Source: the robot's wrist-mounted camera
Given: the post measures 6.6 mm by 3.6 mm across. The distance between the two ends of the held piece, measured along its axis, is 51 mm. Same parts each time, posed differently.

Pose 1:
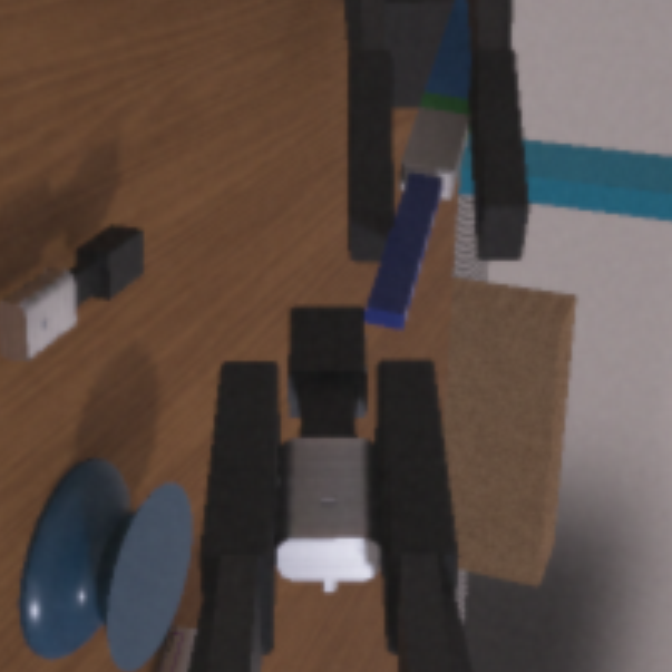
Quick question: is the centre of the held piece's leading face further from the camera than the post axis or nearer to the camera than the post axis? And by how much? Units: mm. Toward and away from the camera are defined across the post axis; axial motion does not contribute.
3 mm nearer
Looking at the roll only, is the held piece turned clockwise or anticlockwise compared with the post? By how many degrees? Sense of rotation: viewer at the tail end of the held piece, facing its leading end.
3° anticlockwise
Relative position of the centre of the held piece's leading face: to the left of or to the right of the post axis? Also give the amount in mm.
8 mm left
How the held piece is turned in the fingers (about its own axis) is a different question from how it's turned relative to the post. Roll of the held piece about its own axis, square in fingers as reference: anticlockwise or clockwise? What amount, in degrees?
0°
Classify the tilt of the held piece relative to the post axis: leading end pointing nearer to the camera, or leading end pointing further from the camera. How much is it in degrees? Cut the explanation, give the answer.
13° further
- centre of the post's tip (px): x=384, y=318
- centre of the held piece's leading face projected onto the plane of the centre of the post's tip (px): x=340, y=291

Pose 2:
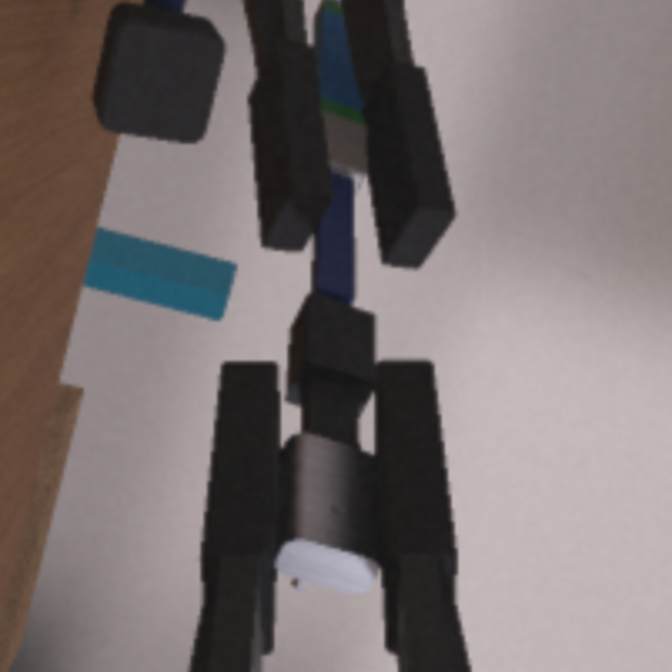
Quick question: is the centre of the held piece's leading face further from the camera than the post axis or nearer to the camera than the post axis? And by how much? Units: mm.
0 mm
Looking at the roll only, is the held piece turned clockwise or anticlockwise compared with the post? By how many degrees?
0°
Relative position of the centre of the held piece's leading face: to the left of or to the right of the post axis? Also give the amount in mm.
0 mm
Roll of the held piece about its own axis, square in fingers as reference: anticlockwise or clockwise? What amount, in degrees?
22° clockwise
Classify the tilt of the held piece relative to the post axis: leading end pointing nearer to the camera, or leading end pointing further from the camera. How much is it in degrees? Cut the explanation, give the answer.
0°
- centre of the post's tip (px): x=332, y=301
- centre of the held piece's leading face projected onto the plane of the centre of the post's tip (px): x=332, y=302

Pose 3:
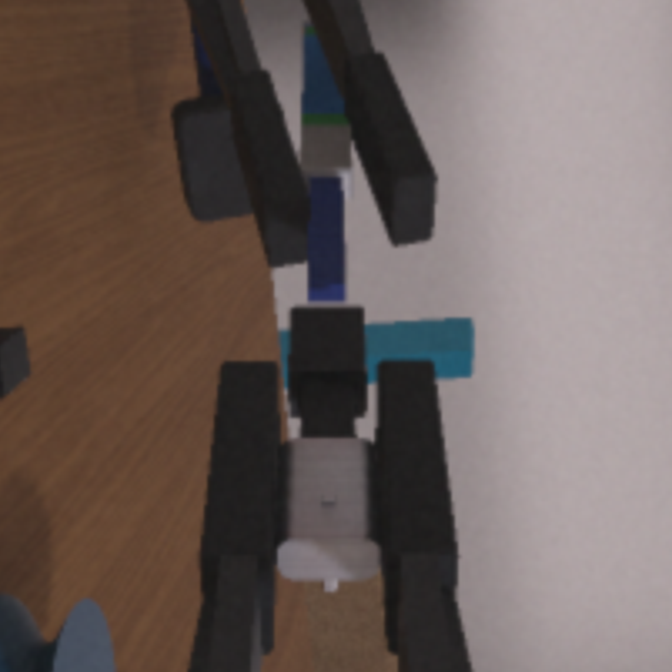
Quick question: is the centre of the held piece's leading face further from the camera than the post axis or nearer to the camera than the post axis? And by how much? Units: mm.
0 mm
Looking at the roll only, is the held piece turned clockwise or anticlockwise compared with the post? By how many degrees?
0°
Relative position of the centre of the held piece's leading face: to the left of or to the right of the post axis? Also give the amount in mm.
0 mm
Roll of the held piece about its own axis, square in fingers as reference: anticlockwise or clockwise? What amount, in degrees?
0°
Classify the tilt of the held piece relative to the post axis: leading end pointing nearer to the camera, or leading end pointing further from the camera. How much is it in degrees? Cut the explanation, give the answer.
0°
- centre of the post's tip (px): x=326, y=293
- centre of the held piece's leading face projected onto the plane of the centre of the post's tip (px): x=326, y=293

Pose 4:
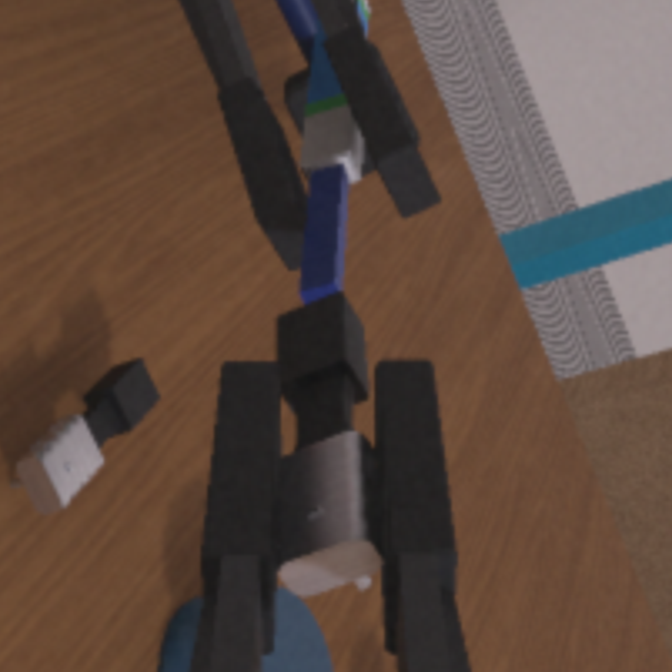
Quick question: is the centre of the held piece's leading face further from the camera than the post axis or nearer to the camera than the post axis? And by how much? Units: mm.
5 mm nearer
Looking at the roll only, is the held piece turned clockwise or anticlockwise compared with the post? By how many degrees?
5° anticlockwise
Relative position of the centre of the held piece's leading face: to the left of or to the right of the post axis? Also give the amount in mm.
0 mm
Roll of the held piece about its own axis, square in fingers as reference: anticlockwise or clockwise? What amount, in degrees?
26° anticlockwise
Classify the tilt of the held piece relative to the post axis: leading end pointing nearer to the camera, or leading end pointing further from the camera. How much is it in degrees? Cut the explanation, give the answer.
2° further
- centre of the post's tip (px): x=320, y=295
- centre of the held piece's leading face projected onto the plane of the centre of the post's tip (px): x=324, y=274

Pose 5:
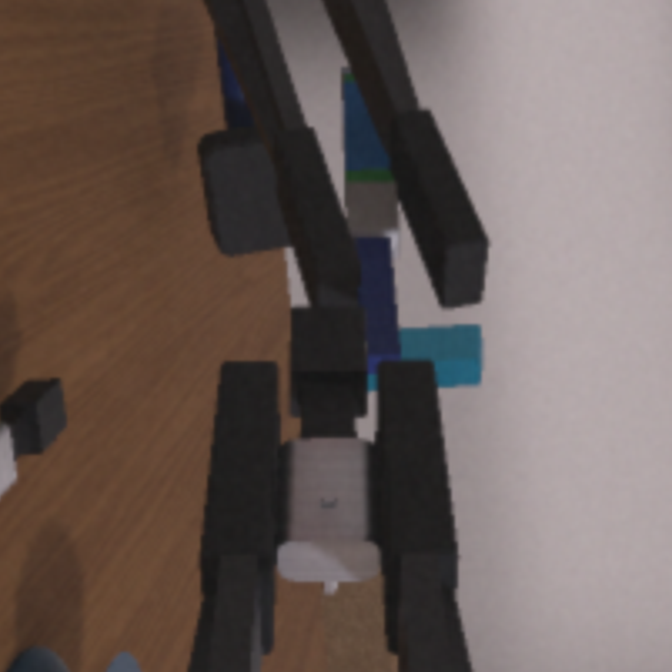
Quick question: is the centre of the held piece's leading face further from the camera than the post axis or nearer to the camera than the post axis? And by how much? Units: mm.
9 mm nearer
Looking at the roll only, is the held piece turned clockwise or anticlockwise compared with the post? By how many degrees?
0°
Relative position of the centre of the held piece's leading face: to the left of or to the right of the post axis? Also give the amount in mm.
8 mm left
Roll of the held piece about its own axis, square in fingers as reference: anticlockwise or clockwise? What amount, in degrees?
0°
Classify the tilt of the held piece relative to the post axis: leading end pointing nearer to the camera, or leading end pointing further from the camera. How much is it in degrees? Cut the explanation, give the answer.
0°
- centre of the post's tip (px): x=381, y=365
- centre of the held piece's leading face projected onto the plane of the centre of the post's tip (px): x=328, y=321

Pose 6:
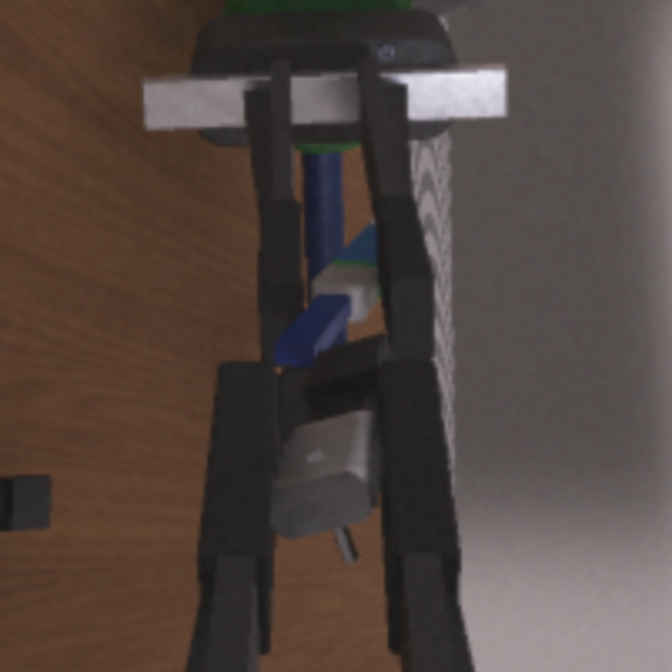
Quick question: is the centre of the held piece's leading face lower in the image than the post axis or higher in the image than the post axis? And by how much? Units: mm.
1 mm lower
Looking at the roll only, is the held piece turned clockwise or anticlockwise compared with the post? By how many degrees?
20° anticlockwise
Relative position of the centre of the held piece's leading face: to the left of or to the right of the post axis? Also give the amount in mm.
11 mm right
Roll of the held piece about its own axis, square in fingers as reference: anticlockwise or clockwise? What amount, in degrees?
18° anticlockwise
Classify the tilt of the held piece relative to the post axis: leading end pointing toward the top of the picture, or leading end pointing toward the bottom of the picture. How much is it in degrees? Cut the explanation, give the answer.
4° up
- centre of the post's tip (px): x=294, y=354
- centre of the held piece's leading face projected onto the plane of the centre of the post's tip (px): x=360, y=363

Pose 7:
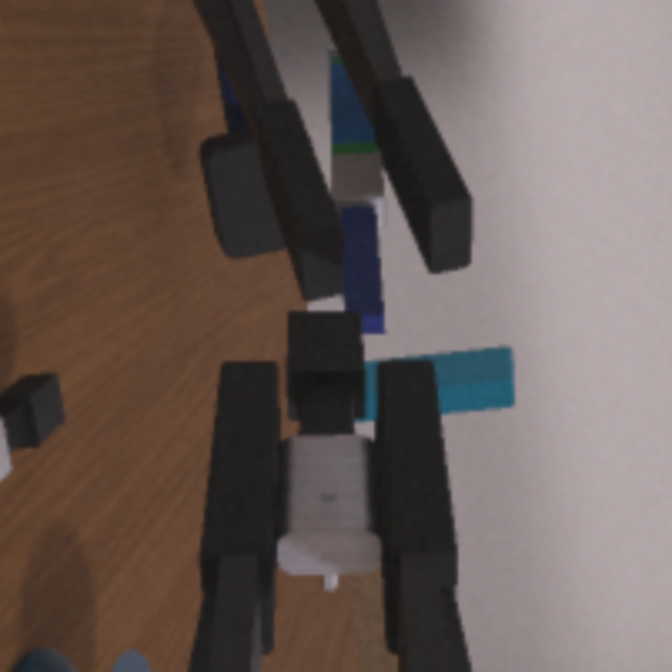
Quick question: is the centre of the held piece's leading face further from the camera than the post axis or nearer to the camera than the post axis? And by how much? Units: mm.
0 mm
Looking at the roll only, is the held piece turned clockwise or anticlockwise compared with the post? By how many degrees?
3° clockwise
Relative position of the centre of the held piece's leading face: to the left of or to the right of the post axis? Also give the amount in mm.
6 mm left
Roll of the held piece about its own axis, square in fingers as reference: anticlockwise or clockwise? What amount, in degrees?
0°
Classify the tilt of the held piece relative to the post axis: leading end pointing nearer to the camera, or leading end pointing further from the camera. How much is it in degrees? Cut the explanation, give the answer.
1° further
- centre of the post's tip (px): x=364, y=325
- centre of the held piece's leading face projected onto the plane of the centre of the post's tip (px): x=324, y=327

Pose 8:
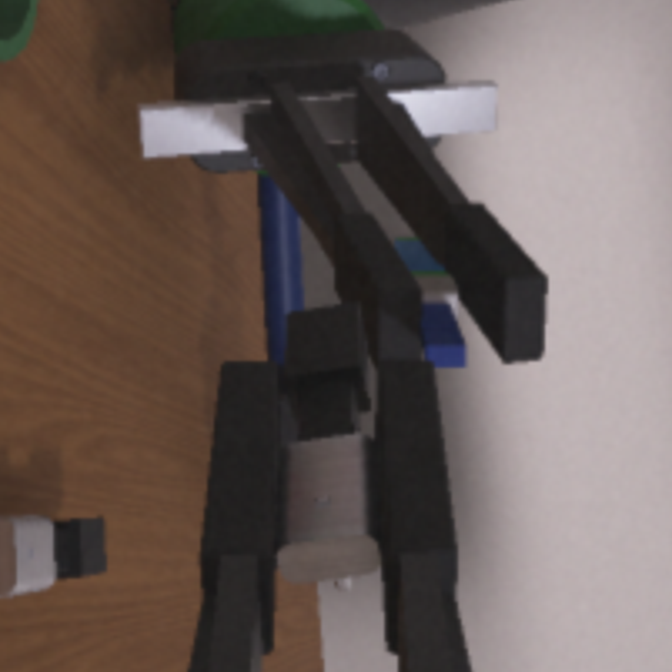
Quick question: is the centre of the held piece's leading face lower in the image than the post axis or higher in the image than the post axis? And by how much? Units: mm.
6 mm higher
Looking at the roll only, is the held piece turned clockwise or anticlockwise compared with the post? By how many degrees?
10° anticlockwise
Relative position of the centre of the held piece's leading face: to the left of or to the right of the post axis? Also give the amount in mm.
20 mm left
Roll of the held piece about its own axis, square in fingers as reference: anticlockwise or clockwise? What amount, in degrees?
10° anticlockwise
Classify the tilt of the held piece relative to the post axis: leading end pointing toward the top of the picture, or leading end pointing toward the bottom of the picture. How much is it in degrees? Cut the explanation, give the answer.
23° up
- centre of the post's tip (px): x=446, y=357
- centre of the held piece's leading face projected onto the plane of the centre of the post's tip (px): x=327, y=322
